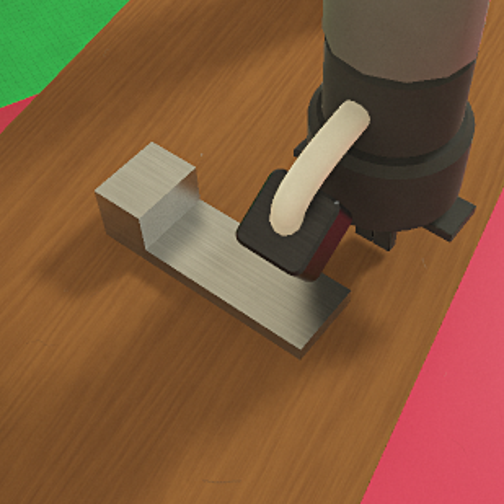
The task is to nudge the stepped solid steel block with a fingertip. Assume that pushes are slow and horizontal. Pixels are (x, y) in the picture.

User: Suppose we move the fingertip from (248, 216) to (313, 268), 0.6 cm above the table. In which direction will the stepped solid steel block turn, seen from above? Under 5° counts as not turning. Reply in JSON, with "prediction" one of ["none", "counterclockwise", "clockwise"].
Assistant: {"prediction": "none"}
